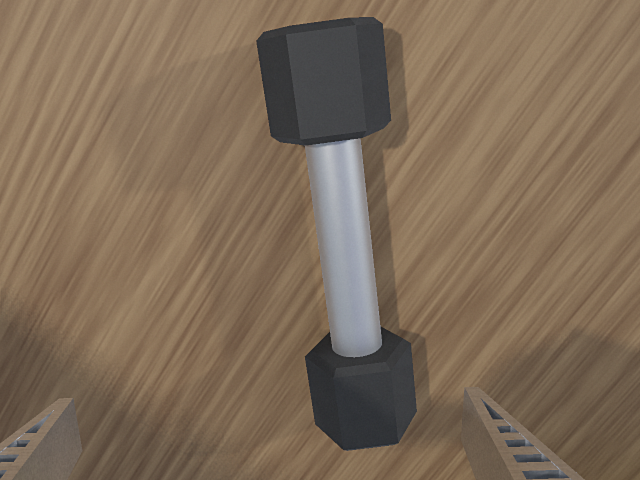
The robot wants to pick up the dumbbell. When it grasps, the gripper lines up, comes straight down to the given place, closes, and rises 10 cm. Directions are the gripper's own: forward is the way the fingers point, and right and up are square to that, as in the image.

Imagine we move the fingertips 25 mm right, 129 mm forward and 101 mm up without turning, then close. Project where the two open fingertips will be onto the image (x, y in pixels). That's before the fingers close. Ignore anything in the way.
[224, 13] and [454, 9]

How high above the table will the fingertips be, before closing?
19 mm

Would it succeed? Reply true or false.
false

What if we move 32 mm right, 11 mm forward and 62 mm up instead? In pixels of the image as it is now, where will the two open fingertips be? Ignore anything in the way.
[200, 158] and [605, 150]

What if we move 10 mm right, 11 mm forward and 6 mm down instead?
[136, 417] and [489, 407]

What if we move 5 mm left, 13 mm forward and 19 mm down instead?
[88, 457] and [429, 446]

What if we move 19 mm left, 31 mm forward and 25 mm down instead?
[65, 433] and [371, 425]

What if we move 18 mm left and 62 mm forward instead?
[94, 314] and [364, 308]

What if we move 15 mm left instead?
[14, 426] and [401, 415]

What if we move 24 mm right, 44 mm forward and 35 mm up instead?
[200, 231] and [511, 224]
